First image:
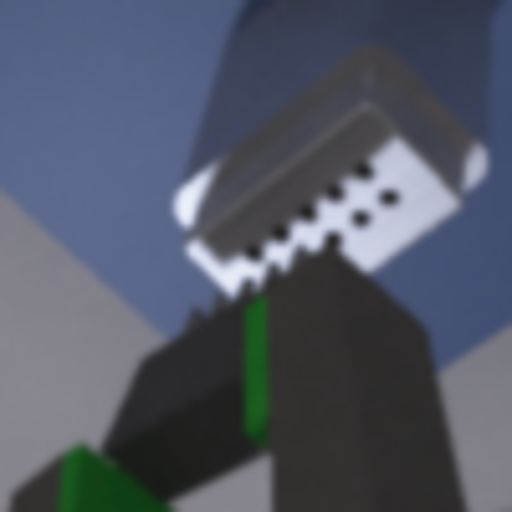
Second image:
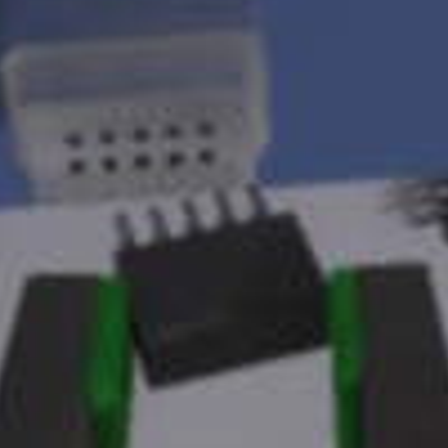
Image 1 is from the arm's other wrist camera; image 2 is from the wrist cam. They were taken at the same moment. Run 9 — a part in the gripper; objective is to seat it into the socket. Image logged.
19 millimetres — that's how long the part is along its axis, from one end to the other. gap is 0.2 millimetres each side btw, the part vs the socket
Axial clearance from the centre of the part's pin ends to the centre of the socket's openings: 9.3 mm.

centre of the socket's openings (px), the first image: (320, 227)
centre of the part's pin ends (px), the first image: (262, 294)
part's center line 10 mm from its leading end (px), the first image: (231, 369)
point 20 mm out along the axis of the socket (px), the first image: (298, 350)
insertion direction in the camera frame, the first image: [0.11, -0.63, 0.77]
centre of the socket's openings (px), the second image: (141, 149)
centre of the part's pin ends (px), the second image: (188, 216)
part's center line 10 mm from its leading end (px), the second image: (214, 279)
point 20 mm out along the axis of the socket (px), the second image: (147, 278)
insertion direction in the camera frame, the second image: [-0.10, -0.73, 0.68]
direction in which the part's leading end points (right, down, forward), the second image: [-0.31, -0.69, 0.65]
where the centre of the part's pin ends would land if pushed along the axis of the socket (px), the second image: (183, 160)
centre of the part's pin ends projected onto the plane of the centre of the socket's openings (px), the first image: (273, 240)
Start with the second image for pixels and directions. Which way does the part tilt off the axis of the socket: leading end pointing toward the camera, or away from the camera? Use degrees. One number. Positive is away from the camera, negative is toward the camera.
0
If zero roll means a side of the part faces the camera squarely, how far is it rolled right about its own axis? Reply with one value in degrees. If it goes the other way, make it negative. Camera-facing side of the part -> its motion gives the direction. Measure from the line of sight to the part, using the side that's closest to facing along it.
+13
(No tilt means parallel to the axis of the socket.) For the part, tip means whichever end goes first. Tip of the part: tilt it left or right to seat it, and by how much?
Right by 12°
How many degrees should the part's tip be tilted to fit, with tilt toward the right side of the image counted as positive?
12°
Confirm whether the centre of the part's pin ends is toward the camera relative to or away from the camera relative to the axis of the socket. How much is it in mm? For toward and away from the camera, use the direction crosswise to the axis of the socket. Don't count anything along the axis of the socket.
1.7 mm away
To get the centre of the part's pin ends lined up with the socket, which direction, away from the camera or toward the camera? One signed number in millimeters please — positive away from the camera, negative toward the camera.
-1.7
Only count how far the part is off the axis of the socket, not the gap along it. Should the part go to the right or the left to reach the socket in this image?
The left
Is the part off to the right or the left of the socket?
It's off to the right.
